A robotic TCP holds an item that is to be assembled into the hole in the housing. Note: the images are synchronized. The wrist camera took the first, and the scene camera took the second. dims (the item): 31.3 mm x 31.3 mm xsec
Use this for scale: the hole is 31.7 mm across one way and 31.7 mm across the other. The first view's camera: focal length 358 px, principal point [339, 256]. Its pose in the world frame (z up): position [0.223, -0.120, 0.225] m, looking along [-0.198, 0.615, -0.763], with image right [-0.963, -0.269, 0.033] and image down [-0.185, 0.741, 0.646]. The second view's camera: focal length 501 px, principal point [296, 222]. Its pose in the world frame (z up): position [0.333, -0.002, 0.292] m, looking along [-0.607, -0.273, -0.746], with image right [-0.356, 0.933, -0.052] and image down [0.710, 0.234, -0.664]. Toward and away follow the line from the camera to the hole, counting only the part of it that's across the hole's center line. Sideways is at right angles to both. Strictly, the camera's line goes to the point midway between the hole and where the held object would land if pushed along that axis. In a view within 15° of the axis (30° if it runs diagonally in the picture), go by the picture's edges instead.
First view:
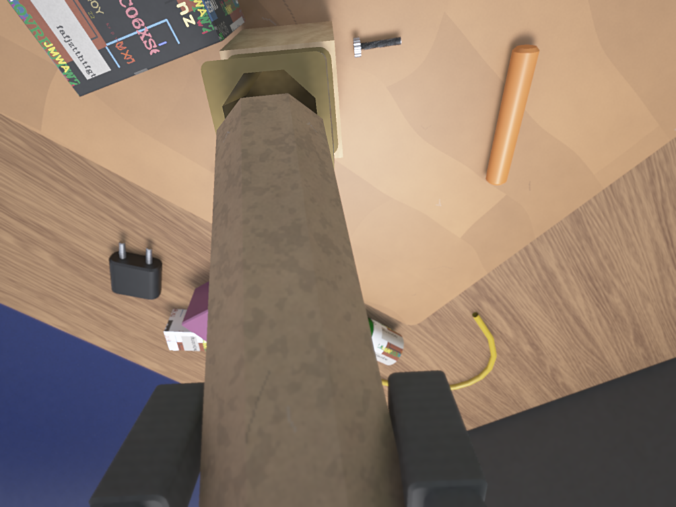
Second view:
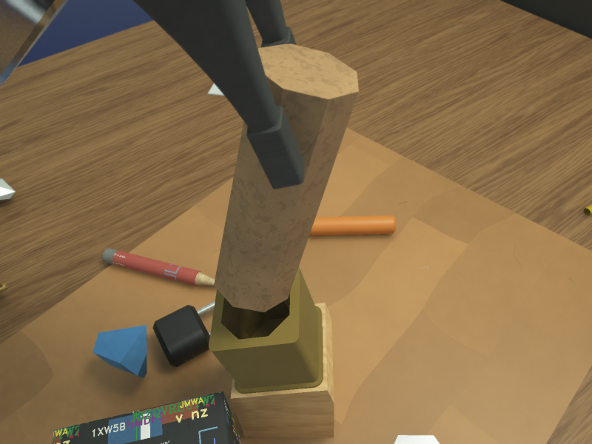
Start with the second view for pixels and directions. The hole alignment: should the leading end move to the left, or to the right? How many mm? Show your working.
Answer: Leading end at [252, 280], hole at [255, 306]
Gap along the axis ≈ 16.3 mm
Pushed straight in, it lands at [263, 300]
Its miss has a component of 9.5 px to the right
Scale that way ≈ 2.25 px/mm
Offset = 9.5 / 2.25 = 4.2 mm
=> left, 4.2 mm

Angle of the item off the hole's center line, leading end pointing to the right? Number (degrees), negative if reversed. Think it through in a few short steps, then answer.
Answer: Leading end at [252, 280]
50 mm back along its center line: [275, 191]
If it were straight, that would be at [209, 200]
The difference has a component of 62.8 px to the right
At about 2.79 px/mm, that's 62.8 / 2.79 = 22.5 mm
Its tail end leans asin(22.5 / 50) = 27° that way, so its leading end points to the left
=> -27
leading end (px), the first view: [273, 142]
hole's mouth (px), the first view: [272, 122]
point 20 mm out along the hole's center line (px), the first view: [262, 133]
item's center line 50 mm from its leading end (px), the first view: [286, 280]
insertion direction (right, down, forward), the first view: [-0.02, -0.49, 0.87]
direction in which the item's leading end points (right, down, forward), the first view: [-0.16, -0.82, 0.56]
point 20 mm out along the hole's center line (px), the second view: [241, 281]
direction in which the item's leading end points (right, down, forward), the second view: [-0.22, 0.72, 0.65]
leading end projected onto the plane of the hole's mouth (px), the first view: [280, 132]

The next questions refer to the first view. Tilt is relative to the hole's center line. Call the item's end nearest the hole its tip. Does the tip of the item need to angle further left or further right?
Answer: Further right

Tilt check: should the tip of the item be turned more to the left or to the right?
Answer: right
